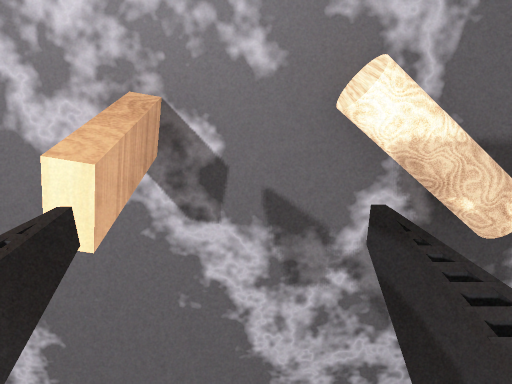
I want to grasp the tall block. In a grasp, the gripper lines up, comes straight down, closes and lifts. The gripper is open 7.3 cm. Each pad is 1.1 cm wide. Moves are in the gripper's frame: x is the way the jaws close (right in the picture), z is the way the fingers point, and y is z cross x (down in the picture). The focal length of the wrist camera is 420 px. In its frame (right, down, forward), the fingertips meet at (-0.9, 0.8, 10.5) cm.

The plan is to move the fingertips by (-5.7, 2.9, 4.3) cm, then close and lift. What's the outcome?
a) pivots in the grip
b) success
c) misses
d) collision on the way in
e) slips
b

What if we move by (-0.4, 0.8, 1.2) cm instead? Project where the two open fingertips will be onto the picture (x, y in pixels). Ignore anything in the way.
(82, 230) and (340, 228)

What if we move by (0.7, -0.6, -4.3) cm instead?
(2, 331) and (483, 330)
